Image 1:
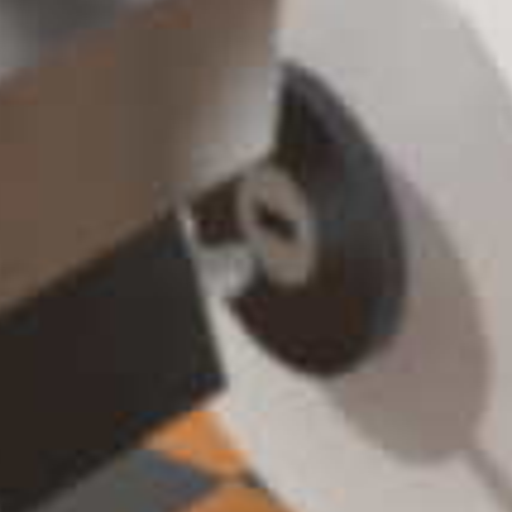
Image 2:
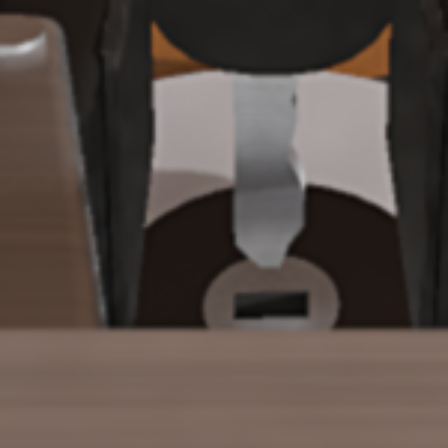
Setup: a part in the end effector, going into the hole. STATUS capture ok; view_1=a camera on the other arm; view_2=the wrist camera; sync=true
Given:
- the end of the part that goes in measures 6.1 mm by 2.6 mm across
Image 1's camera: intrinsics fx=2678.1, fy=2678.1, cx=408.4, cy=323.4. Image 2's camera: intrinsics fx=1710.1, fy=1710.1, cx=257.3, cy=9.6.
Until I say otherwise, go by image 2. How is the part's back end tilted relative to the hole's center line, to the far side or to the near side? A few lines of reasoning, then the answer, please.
Tip at (269, 255)
20 mm back along its center line: (270, 92)
If it were straight, that would be at (256, 86)
The difference has a component of 6.4 px to the near side
At about 7.99 px/mm, that's 6.4 / 7.99 = 0.8 mm
Its back end leans asin(0.8 / 20) = 2° that way, so its tip points to the far side
So: Near side

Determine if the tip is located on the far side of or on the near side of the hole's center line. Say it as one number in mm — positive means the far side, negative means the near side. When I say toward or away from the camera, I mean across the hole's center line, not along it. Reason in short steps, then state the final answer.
Image 2: tip at (269, 255), hole at (271, 305)
Image 1: tip at (247, 260), hole at (276, 224)
Let g be the gap along the axis, d the offset away from image 2's camera, and s the offset to the right in image 2
s ≈ 0.2 mm
In image 2 it looks 4.3 mm out along the axis: 0.67 g + 0.74 d = 4.3
In image 1 it looks 2.2 mm across the axis (down is positive): 0.87 d - 0.5 s = 2.2
Solving: g = 3.5 mm, d = 2.6 mm
So: 2.6

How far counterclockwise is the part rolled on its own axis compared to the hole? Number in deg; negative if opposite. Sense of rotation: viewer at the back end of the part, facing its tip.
1

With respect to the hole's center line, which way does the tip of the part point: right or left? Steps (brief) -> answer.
Tip at (269, 255)
20 mm back along its center line: (270, 92)
If it were straight, that would be at (256, 86)
The difference has a component of 13.5 px right
At about 12.2 px/mm, that's 13.5 / 12.2 = 1.1 mm
Its back end leans asin(1.1 / 20) = 3° that way, so its tip points left
So: Left
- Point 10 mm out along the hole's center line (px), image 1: (191, 256)
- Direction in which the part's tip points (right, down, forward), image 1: [0.80, -0.27, 0.53]
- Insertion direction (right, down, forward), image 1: [0.77, -0.32, 0.55]
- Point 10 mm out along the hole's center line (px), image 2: (264, 226)
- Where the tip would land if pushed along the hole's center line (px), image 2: (271, 282)
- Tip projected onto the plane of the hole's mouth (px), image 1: (276, 248)

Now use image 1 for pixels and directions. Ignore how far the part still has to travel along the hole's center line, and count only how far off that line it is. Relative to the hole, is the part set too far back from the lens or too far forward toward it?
Too far back from the lens, 1.5 mm.

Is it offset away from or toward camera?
Away
